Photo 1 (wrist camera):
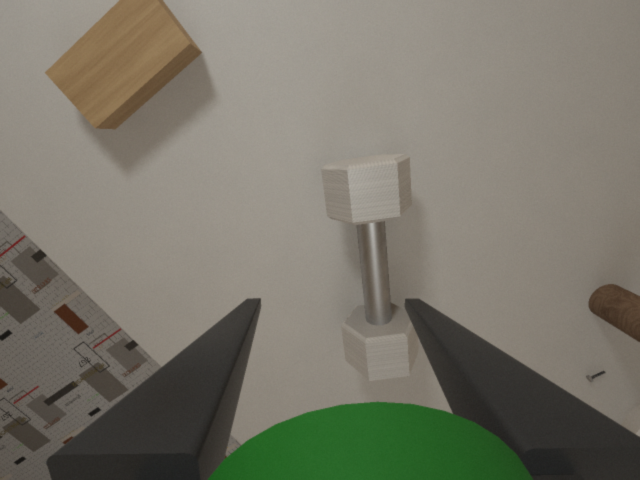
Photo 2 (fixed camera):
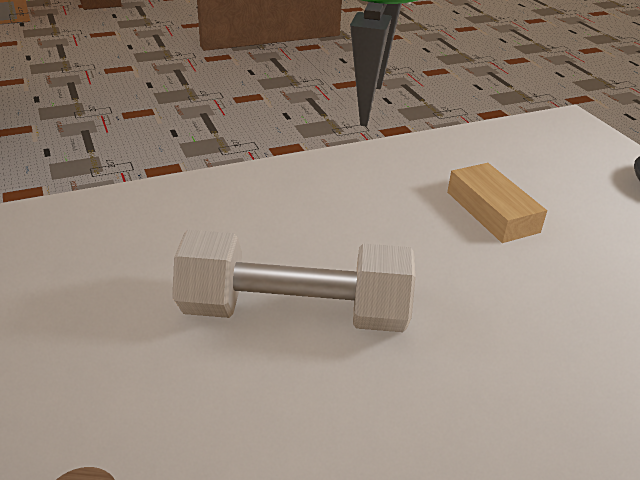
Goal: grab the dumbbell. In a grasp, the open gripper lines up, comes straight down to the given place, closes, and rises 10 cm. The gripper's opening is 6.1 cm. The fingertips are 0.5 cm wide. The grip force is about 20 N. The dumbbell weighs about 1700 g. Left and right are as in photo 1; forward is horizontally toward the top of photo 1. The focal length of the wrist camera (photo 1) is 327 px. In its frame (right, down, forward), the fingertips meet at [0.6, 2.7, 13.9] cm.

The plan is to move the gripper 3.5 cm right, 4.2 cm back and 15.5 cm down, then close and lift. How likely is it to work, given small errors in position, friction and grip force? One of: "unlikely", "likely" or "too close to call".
too close to call

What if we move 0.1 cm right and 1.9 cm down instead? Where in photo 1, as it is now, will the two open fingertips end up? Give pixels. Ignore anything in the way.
[268, 283] and [396, 283]

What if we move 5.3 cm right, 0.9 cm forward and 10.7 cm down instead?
[355, 220] and [437, 220]

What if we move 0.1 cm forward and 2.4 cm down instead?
[268, 276] and [391, 276]

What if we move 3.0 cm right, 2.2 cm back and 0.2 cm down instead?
[332, 344] and [466, 344]

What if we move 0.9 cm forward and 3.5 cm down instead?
[270, 253] and [387, 254]

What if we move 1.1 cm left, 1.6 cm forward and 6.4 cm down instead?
[256, 226] and [358, 227]

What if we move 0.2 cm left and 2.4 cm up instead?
[244, 335] and [416, 334]

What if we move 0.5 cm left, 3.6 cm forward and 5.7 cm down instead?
[263, 194] and [373, 195]
